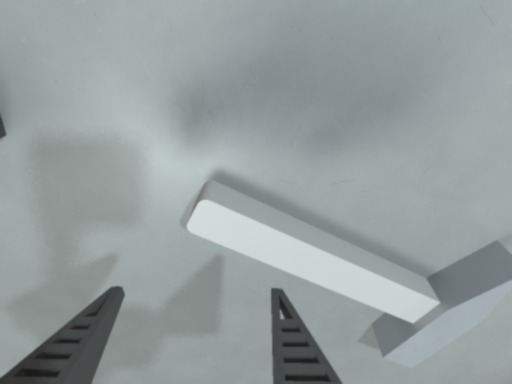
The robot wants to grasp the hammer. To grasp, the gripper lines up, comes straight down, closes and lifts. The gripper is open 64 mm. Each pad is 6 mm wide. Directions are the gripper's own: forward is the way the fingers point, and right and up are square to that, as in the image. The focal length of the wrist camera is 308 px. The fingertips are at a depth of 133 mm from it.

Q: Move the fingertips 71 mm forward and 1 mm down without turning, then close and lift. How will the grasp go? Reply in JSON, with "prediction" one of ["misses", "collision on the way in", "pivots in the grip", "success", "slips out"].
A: {"prediction": "slips out"}

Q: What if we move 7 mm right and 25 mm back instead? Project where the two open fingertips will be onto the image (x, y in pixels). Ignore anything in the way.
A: (116, 346) and (292, 348)

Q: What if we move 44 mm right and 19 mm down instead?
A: (227, 319) and (365, 321)

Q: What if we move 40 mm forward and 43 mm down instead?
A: (164, 285) and (267, 287)

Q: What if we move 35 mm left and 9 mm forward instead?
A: (54, 274) and (193, 276)

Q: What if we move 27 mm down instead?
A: (136, 329) and (269, 331)

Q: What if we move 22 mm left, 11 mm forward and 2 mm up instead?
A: (83, 267) and (221, 269)

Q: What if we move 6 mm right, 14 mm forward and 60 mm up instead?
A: (116, 150) and (289, 151)

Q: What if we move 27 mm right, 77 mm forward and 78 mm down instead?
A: (218, 280) and (300, 281)
